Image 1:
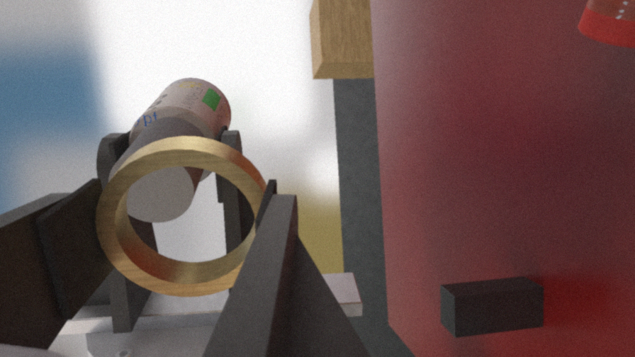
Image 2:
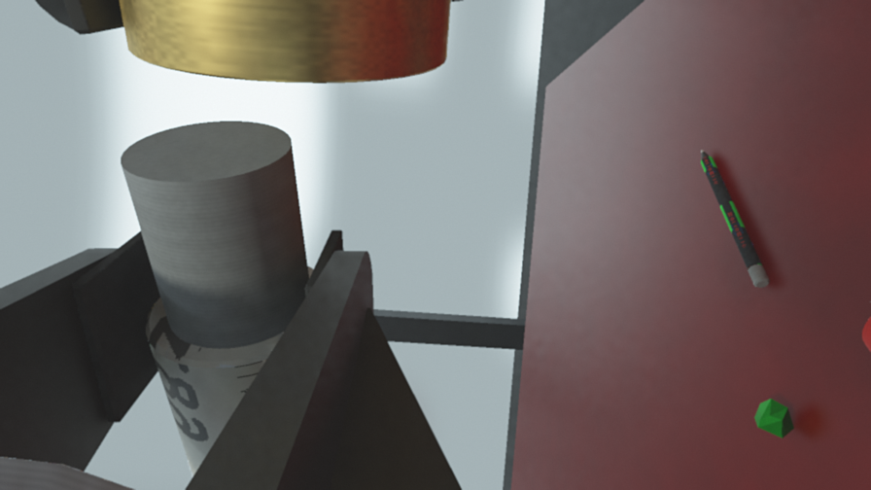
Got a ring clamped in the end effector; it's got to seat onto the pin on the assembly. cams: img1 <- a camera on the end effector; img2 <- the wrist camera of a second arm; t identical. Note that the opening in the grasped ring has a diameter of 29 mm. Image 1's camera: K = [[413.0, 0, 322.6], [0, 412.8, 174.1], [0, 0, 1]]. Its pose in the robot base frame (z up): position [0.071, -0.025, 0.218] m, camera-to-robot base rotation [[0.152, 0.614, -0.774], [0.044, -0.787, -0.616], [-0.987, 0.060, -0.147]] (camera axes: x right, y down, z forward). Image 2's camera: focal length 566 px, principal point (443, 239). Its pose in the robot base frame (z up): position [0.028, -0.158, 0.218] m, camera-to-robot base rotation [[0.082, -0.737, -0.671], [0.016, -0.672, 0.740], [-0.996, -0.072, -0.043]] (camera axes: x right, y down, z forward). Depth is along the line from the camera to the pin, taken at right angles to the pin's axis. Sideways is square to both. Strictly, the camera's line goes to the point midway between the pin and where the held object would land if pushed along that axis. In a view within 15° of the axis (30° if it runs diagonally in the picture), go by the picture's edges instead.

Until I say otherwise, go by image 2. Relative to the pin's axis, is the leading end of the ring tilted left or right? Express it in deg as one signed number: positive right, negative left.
-4
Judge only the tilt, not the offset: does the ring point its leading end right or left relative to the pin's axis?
Left
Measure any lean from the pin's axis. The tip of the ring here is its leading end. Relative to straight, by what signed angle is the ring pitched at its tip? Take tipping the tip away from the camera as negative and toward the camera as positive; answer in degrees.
+3°
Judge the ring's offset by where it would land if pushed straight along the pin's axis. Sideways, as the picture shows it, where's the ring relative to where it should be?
Too far right
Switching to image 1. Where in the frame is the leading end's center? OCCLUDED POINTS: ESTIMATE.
(193, 210)
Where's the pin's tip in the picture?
(151, 188)
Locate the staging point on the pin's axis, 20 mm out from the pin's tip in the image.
(126, 233)
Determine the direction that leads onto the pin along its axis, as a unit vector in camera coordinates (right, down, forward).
[-0.09, -0.45, 0.89]
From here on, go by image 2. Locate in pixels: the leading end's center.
(297, 49)
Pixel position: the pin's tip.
(209, 147)
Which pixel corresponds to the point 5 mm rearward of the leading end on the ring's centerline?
(295, 5)
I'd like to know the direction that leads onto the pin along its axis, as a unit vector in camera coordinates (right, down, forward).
[-0.02, 0.86, 0.52]
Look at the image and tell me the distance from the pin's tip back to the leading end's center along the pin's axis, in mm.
12.5
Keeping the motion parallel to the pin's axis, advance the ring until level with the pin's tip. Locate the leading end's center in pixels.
(308, 146)
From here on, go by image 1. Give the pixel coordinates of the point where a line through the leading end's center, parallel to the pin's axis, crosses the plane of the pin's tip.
(202, 184)
